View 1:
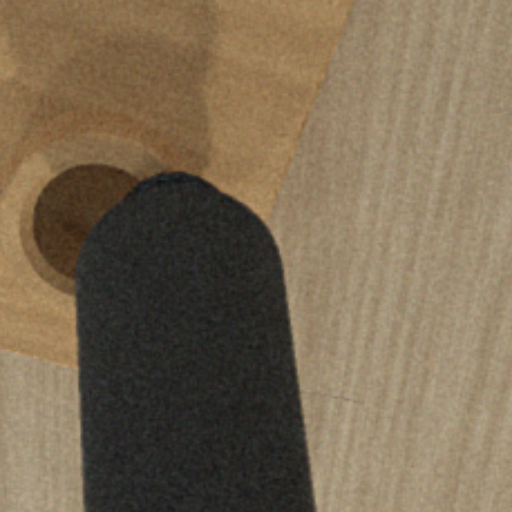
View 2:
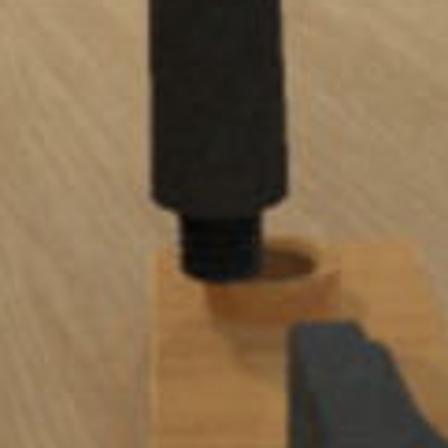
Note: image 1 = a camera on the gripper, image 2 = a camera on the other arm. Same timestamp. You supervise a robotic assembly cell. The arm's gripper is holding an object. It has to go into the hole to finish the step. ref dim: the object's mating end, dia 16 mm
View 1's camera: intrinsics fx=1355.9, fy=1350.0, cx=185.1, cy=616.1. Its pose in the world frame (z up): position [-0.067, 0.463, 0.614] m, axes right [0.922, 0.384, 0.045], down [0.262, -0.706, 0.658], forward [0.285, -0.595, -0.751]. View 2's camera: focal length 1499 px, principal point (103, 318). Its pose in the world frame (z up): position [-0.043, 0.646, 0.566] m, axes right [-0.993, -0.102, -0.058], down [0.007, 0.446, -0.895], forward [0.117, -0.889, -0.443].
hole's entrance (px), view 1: (96, 231)
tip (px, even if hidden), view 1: (174, 228)
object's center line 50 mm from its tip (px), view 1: (193, 449)
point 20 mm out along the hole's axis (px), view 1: (95, 307)
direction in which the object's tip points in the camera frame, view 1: [-0.04, -0.66, 0.75]
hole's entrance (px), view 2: (271, 259)
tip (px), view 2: (221, 267)
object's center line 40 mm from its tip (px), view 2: (216, 56)
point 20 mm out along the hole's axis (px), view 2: (270, 157)
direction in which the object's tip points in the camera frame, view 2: [0.06, 0.89, 0.44]
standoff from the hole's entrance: 0 mm
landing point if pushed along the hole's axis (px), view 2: (221, 268)
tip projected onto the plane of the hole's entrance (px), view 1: (174, 228)
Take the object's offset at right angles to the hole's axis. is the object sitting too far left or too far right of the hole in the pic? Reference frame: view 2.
too far left
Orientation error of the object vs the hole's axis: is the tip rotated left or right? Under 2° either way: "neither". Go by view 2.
neither
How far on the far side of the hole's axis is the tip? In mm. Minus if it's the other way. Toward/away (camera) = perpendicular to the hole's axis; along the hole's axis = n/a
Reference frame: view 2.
-4
